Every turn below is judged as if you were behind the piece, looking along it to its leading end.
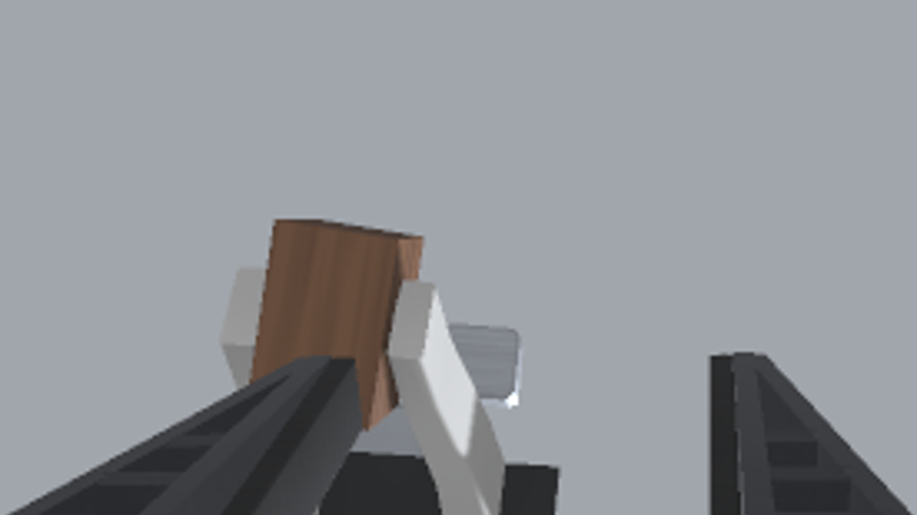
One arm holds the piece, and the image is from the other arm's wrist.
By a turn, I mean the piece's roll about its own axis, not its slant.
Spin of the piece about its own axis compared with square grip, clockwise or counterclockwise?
Counterclockwise

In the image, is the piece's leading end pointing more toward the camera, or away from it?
Toward

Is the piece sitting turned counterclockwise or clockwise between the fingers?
Counterclockwise
